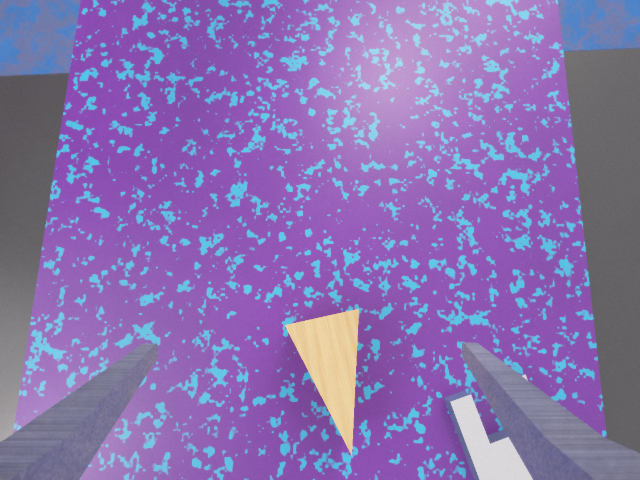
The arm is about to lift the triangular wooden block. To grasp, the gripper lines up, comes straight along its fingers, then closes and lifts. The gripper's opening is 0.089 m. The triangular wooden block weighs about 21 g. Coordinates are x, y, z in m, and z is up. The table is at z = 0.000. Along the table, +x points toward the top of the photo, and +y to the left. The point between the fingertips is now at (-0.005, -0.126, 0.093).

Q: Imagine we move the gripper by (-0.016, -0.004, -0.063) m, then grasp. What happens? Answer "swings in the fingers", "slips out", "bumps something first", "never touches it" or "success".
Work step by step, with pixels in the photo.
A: Open fingertips: (220, 377) and (425, 377)
Their height above the table: 0.031 m
Way in: clear.
The fingers overlap it by 0.008 m from their tips.
Width at the pads: 0.018 m
Once gripped, the pads press on it about 15° from head-on.
Weight: about 21 g
Center of mass: (330, 357)
The pads can hold that.
Answer: success
